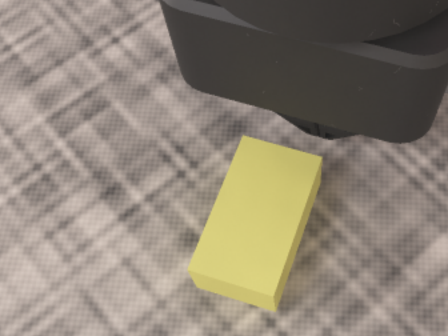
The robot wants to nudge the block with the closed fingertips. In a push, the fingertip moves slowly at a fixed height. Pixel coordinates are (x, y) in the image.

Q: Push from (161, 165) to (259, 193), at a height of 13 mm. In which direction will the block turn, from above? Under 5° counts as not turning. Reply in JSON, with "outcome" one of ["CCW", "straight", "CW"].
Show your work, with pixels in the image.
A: In the image, it goes mostly right.
The center of mass is at (259, 222). Projected to the push's height, it's at (258, 217).
The push's line passes above the center of mass.
Pushing right, above the center of mass, turns it clockwise.
Answer: {"outcome": "CW"}
